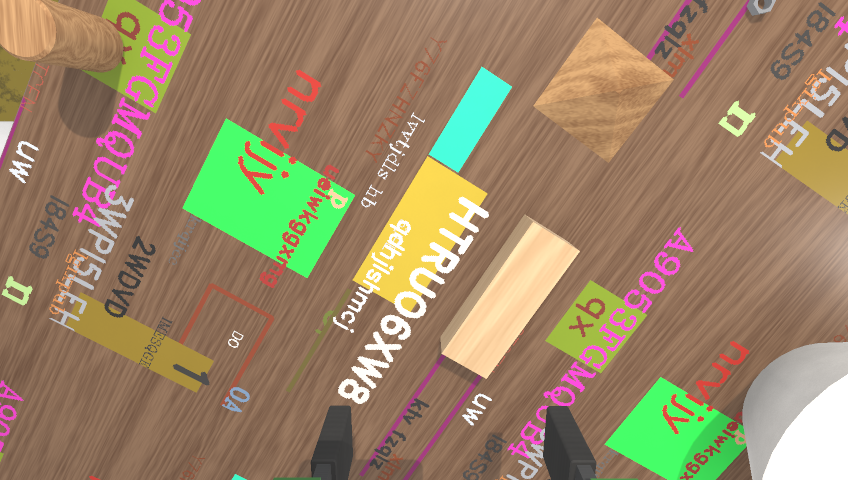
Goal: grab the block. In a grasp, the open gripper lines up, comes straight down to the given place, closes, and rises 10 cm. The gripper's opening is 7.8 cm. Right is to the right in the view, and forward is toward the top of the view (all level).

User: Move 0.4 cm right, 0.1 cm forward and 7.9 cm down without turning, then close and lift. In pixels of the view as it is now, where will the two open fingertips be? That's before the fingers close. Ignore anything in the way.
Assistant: (380, 339) and (515, 339)

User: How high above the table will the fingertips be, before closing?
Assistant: 0.9 cm

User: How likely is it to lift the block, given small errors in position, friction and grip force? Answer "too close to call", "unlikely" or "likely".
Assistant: too close to call

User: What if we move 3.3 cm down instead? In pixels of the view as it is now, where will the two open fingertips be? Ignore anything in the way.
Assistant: (363, 385) and (526, 386)

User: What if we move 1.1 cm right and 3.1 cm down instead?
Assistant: (386, 388) and (551, 388)

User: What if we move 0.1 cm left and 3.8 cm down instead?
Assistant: (361, 379) and (521, 380)

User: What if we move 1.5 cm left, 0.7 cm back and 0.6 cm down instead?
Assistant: (319, 436) and (503, 436)

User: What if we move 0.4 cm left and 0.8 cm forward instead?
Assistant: (340, 413) and (534, 414)

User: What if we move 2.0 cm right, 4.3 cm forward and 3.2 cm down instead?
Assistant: (404, 302) and (577, 302)
